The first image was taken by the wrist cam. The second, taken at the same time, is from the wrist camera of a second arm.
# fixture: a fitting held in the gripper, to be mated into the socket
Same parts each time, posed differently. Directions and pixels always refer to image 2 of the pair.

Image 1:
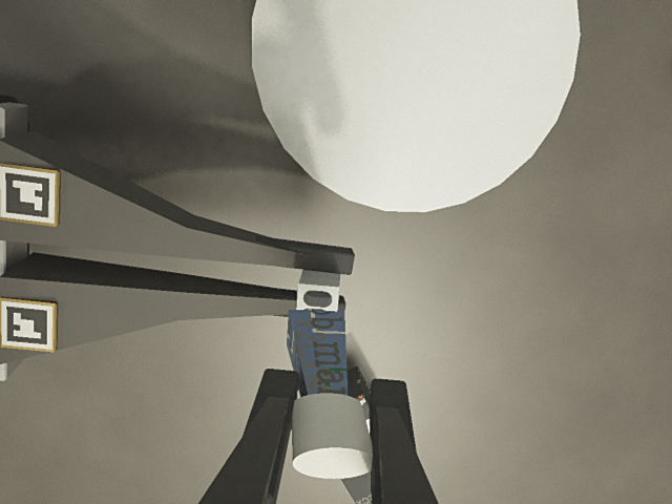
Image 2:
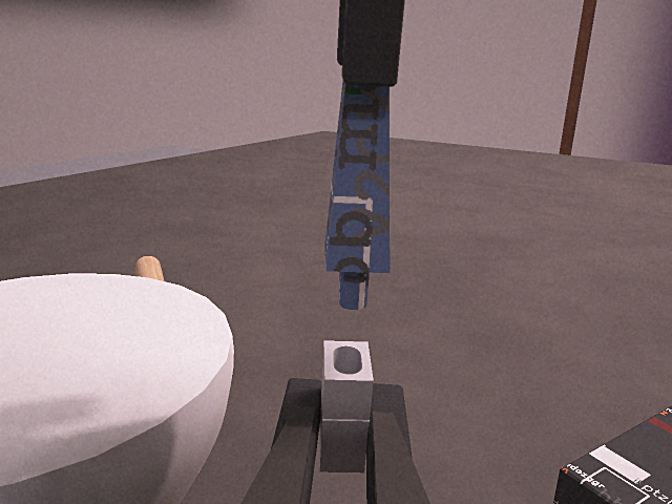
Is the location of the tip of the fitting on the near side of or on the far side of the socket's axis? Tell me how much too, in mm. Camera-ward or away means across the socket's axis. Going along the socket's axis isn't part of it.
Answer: 0.2 mm to the near side
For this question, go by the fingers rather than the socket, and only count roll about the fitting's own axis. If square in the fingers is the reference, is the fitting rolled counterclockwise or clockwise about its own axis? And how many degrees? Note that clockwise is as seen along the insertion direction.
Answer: 0.0°
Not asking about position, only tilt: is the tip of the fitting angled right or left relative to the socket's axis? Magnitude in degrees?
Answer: 1.0° right

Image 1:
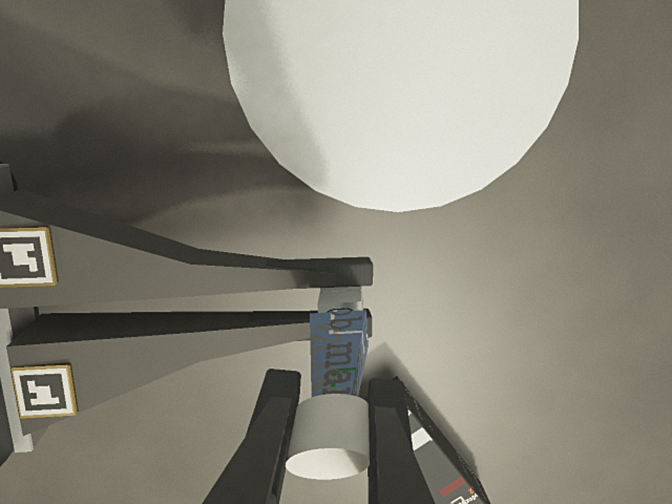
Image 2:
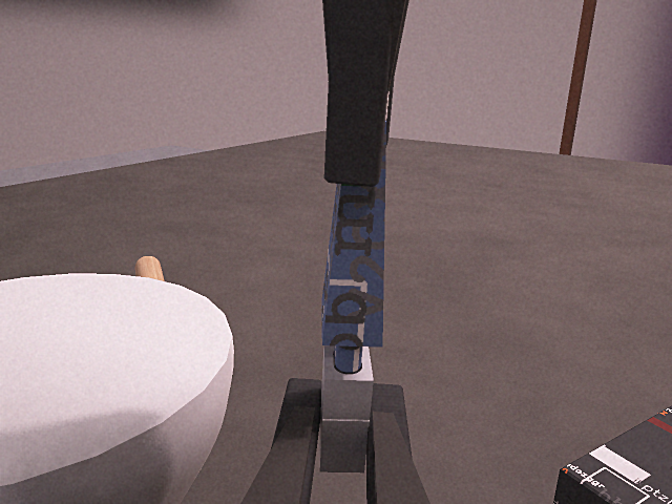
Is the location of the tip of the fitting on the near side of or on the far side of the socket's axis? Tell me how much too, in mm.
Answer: 0.0 mm
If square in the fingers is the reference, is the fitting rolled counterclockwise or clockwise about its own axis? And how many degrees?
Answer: 9.5° counterclockwise
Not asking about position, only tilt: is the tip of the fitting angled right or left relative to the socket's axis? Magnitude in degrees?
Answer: 0.0°

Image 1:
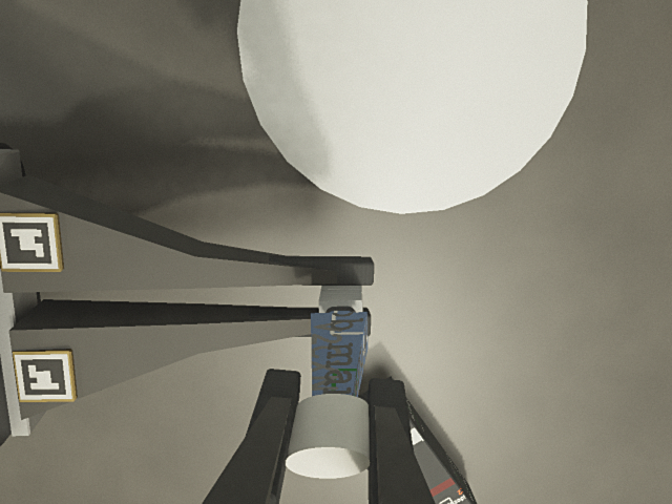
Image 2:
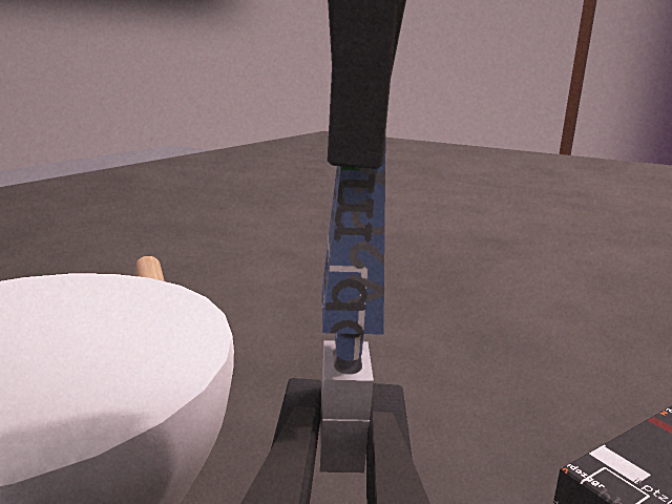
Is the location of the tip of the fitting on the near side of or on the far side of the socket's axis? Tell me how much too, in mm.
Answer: 0.1 mm to the far side
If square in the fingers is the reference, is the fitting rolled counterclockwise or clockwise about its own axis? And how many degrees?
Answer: 7.1° counterclockwise
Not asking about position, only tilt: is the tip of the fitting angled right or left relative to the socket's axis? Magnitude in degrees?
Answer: 0.4° right
